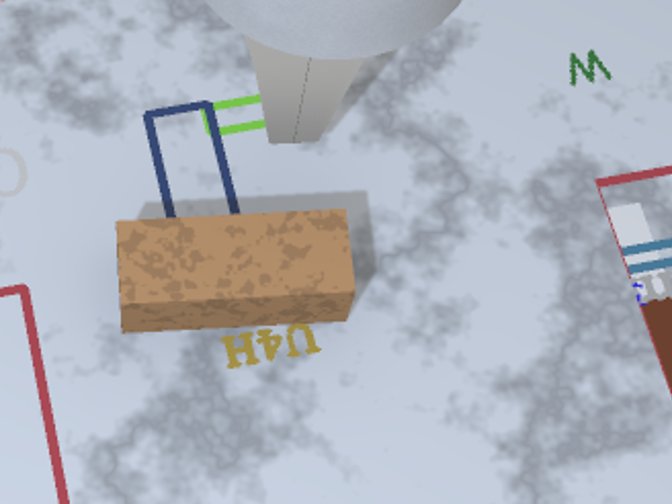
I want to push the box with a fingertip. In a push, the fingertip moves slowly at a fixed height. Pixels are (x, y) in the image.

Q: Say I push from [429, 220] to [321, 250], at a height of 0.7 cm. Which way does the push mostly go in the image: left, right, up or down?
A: left

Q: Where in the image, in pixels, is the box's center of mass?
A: [232, 271]

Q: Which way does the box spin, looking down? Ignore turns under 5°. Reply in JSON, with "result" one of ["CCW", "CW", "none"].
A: {"result": "none"}
